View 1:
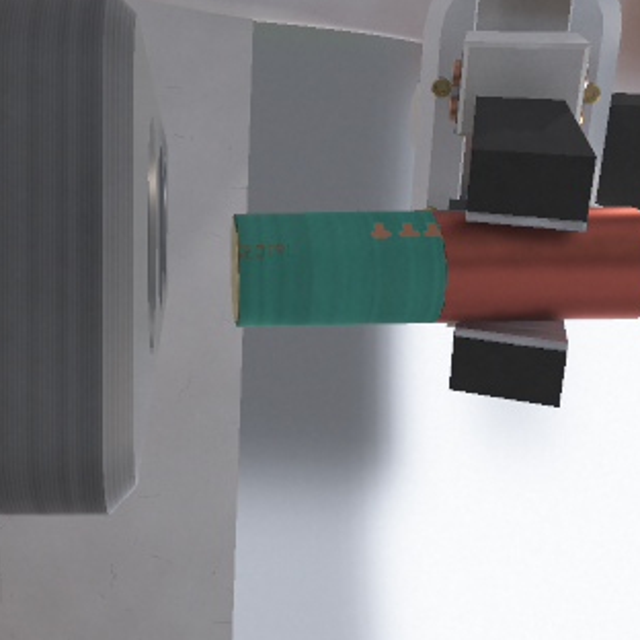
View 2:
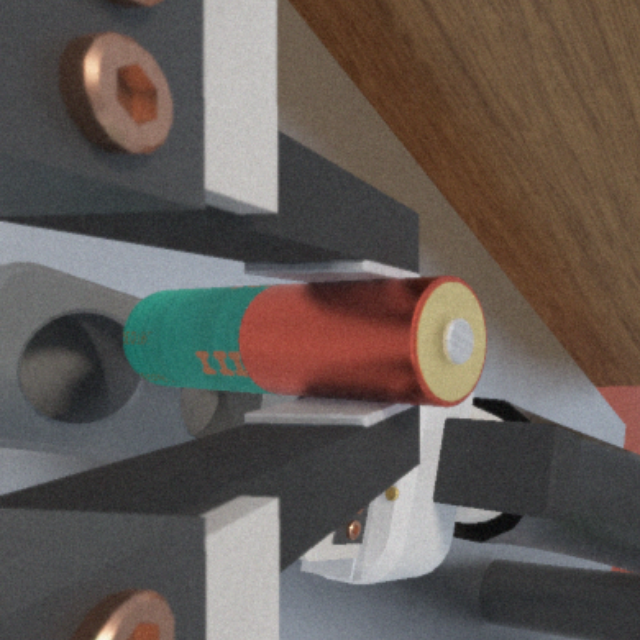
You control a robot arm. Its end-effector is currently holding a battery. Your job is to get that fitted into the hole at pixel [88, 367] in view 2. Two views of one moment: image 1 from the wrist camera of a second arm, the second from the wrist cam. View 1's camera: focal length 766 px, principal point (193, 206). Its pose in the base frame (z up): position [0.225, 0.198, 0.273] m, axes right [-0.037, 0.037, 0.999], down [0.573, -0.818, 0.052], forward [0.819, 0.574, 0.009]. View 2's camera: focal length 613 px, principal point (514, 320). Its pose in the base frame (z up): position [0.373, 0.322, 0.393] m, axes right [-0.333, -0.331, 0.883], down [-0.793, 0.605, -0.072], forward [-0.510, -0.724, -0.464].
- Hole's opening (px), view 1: (165, 221)
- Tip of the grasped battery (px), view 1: (233, 270)
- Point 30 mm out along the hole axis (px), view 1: (339, 221)
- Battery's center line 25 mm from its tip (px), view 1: (386, 267)
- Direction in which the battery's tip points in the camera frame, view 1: [-1.00, 0.02, -0.01]
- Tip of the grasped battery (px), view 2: (171, 337)
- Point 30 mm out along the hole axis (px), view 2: (187, 370)
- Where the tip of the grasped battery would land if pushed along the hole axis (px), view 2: (137, 338)
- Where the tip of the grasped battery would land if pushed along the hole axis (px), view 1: (164, 270)
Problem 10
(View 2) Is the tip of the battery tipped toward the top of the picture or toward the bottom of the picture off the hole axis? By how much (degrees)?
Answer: 1 degree up
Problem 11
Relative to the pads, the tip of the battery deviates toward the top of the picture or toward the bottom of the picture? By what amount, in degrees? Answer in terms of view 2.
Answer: 0 degrees
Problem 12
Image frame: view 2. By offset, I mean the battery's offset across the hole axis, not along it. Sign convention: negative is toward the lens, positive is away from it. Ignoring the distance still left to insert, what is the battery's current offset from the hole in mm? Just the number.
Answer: 8.8
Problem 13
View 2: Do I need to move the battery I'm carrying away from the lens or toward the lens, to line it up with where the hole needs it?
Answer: I need to move it toward the lens.
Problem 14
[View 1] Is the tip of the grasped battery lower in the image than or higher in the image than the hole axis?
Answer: Lower
